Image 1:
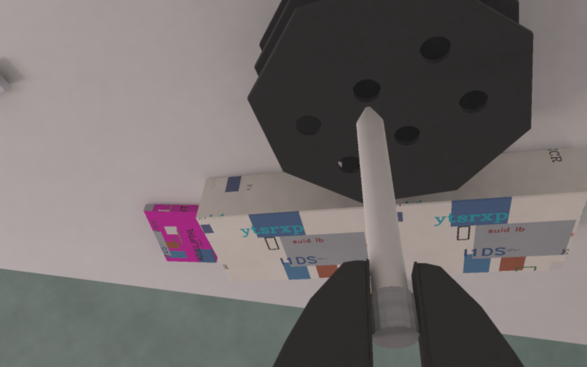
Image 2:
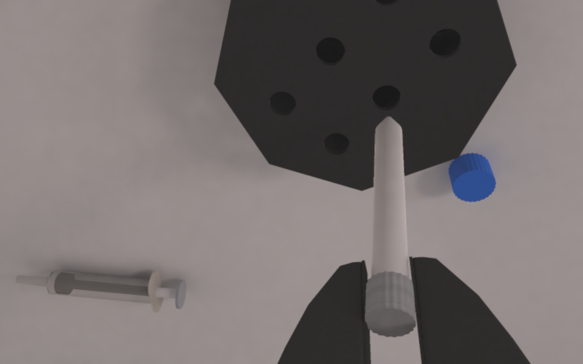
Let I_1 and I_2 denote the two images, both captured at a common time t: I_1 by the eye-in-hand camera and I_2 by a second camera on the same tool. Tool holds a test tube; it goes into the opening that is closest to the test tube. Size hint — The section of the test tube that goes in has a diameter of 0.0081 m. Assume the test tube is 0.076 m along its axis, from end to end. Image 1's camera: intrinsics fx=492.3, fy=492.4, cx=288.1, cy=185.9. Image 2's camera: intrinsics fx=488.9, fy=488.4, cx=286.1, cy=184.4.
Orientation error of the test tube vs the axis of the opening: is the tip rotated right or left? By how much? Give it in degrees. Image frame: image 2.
3° right
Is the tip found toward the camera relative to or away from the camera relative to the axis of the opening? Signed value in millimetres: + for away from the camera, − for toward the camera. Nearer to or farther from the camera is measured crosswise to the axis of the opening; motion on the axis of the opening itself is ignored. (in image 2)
1.5
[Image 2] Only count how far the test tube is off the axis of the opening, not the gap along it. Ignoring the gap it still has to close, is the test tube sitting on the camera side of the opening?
No
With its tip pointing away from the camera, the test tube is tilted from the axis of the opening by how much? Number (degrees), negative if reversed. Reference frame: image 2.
-1
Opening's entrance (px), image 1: (366, 91)
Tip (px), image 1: (368, 109)
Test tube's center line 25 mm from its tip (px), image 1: (374, 165)
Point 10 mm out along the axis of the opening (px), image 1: (367, 110)
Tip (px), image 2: (388, 119)
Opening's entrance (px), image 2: (386, 98)
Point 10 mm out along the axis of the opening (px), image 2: (388, 113)
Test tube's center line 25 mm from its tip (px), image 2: (388, 167)
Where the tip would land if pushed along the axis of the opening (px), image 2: (386, 102)
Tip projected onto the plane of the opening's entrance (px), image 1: (367, 87)
